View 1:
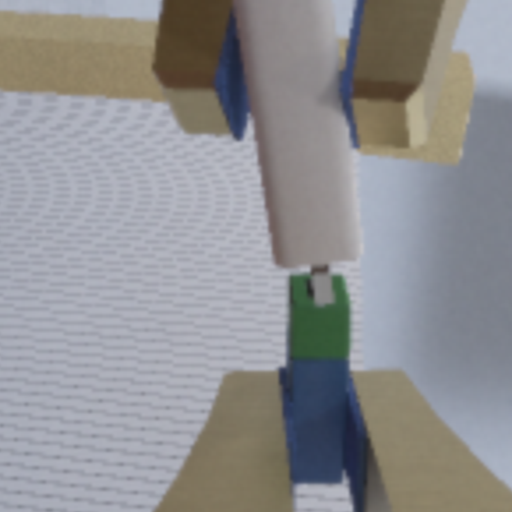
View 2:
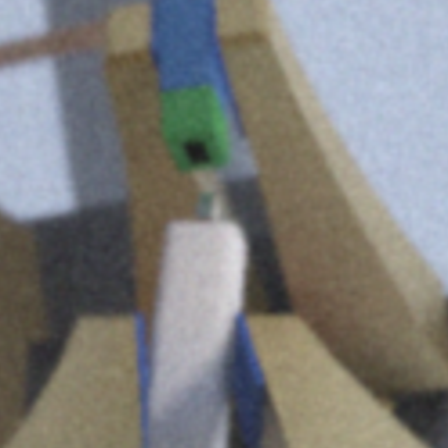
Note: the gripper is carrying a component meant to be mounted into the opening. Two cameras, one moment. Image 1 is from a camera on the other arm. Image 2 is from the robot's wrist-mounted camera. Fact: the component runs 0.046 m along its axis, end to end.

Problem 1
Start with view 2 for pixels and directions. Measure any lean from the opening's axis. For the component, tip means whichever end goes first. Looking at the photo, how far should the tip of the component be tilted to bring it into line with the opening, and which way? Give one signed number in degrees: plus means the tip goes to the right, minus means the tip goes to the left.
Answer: -8°

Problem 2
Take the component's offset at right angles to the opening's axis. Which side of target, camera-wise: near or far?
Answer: Far.

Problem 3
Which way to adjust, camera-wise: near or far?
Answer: Near.

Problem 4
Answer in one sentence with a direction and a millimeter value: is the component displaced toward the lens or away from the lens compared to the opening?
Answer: It is displaced 7.9 mm away from the lens.

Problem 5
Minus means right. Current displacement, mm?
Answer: -1.4 mm

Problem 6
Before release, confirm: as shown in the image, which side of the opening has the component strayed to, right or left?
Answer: Right

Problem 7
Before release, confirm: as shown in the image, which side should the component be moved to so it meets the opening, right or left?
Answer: Left
